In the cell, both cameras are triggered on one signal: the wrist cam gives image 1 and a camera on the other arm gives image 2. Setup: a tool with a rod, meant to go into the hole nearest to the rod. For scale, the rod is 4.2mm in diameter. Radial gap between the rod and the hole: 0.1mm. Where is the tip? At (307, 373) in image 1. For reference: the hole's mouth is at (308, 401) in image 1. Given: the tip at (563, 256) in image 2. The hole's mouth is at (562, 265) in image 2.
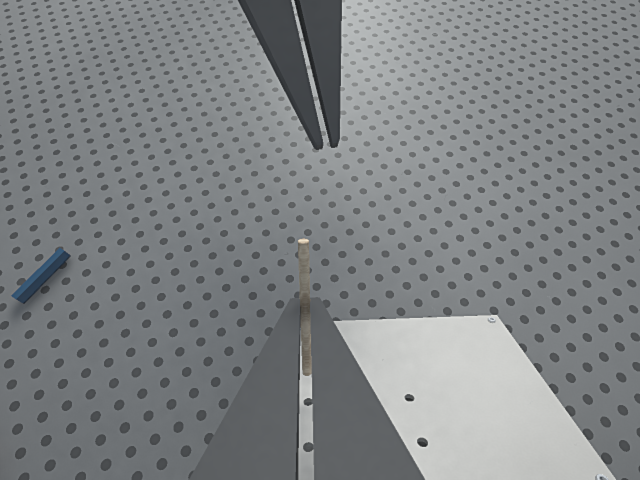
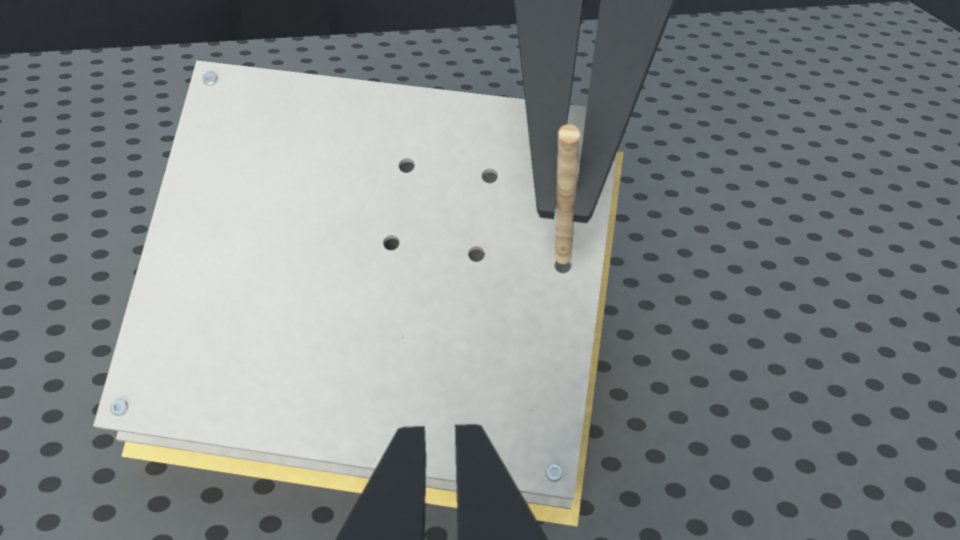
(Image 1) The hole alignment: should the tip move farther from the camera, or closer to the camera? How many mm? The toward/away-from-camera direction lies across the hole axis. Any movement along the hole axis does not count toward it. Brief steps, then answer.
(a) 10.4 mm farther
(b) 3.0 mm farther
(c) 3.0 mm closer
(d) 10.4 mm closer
Image 1: tip at (307, 373), hole at (308, 401)
Image 2: tip at (563, 256), hole at (562, 265)
Let g be the gap along the axis, d the offset away from image 1's camera, and s the offset to the right in image 1
s ≈ 0.1 mm
In image 1 it looks 12.0 mm out along the axis: 0.68 g + 0.73 d = 12.0
In image 2 it looks 2.2 mm out along the axis: 0.35 g - 0.94 d + 0.01 s = 2.2
Solving: g = 14.4 mm, d = 3.0 mm
So: c
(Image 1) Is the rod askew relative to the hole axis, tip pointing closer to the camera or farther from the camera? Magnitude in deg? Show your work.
Tip at (307, 373)
50 mm back along its center line: (304, 275)
If it were straight, that would be at (302, 275)
The difference has a component of 0.3 px closer to the camera
At about 1.28 px/mm, that's 0.3 / 1.28 = 0.2 mm
Its back end leans asin(0.2 / 50) = 0° that way
So: 0°
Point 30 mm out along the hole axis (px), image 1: (305, 349)
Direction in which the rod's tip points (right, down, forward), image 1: [0.01, 0.90, 0.43]
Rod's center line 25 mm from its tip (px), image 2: (565, 216)
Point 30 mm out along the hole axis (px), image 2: (567, 220)
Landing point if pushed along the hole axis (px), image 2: (561, 276)
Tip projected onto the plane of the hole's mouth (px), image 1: (308, 396)
